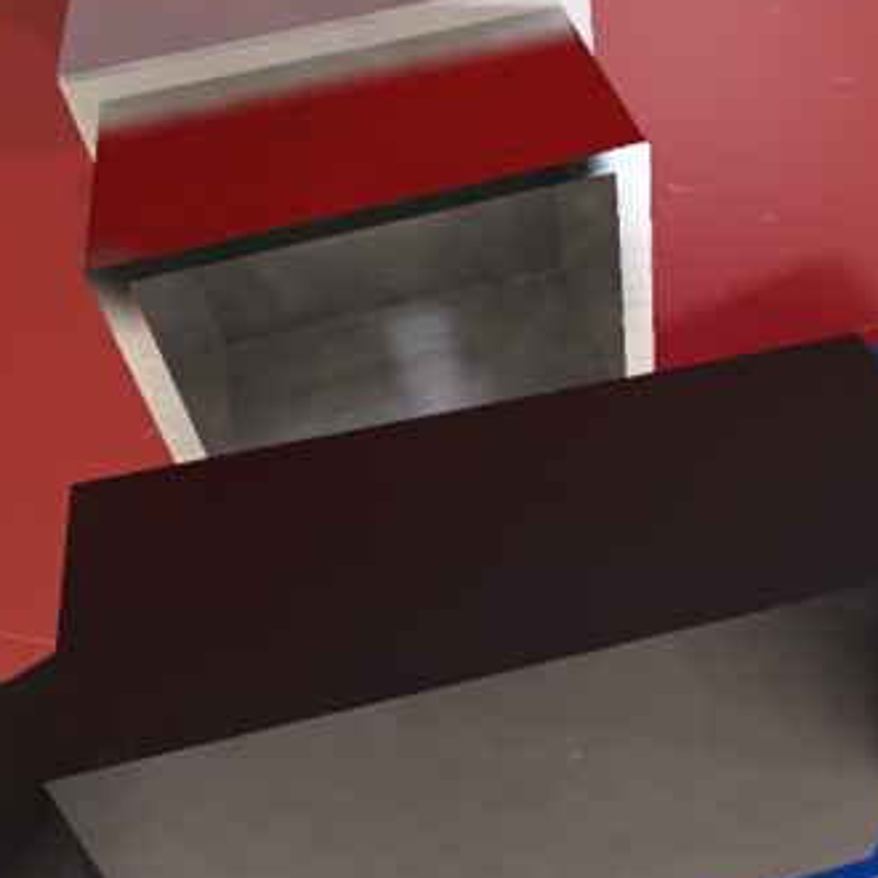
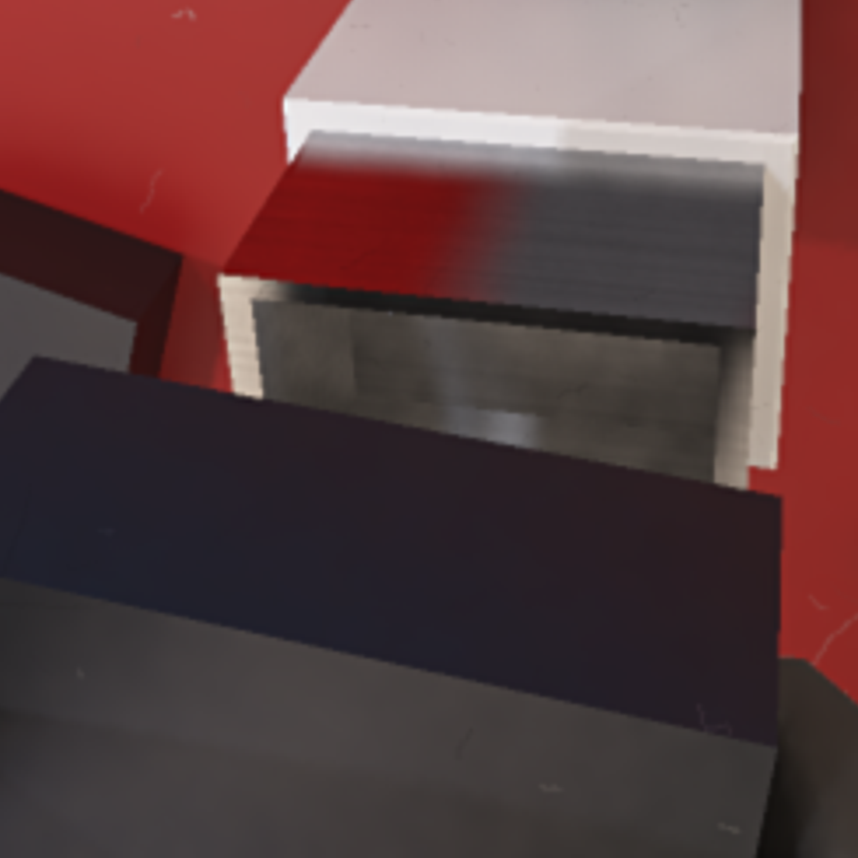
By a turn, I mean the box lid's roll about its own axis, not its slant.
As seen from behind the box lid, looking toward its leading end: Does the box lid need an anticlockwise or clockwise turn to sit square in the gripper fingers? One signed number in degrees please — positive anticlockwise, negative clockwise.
-1
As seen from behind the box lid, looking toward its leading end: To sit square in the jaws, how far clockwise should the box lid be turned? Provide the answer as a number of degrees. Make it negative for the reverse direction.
1
